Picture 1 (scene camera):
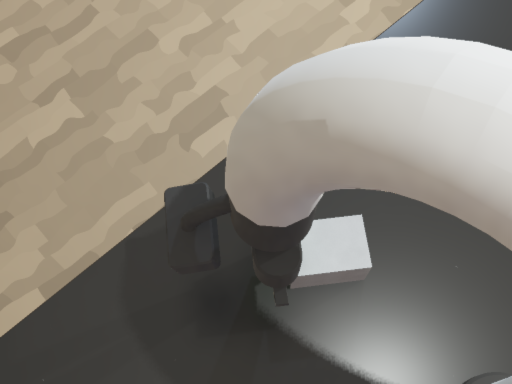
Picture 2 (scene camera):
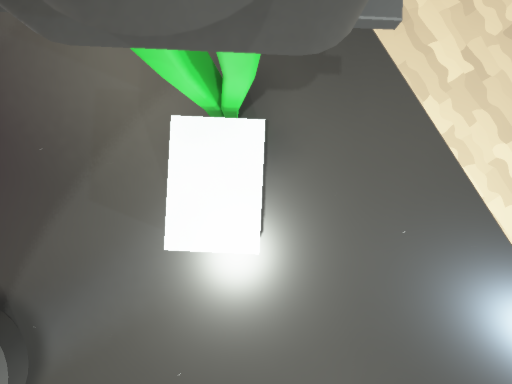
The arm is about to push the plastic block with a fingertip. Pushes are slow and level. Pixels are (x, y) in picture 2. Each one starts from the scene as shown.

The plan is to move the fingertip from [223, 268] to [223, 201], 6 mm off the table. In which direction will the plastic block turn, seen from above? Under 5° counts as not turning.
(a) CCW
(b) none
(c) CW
b

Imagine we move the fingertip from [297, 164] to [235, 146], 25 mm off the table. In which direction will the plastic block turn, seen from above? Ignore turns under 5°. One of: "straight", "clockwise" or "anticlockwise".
anticlockwise

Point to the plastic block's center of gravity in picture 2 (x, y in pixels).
[219, 186]

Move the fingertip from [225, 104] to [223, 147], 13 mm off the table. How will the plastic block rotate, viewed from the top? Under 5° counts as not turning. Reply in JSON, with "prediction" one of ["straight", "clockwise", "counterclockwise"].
{"prediction": "straight"}

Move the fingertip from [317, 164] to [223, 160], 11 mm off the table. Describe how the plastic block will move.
It slides, and turns counterclockwise by about 30° (seen from above).
